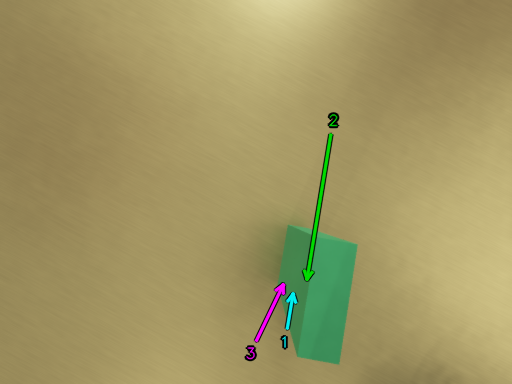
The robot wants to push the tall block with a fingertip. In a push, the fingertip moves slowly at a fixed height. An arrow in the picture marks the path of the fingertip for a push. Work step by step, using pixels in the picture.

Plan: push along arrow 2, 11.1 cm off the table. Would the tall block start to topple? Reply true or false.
Center of mass: (305, 271)
Path: (330, 134) to (307, 279)
The push is 11.1 cm up, and the edge of the base is 2.6 cm past the center of mass.
Tipping takes table friction over about 0.2, and most tables have more.
Answer: true
